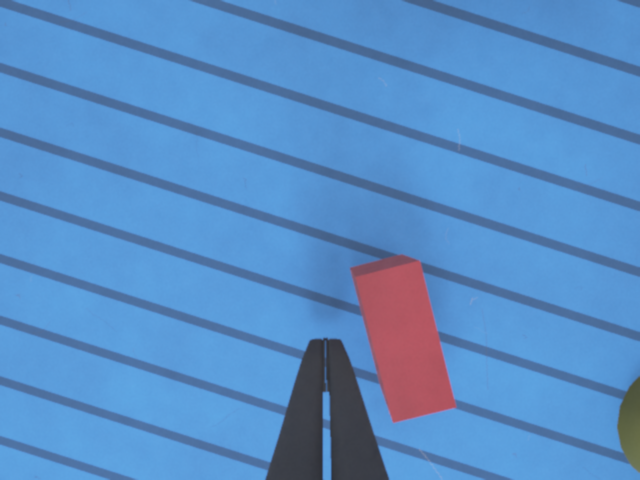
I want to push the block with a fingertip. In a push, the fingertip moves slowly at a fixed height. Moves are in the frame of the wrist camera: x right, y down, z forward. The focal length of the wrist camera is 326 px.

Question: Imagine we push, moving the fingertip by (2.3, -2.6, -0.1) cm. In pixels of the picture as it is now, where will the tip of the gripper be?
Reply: (378, 285)

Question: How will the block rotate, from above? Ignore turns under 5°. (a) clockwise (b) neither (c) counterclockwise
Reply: a
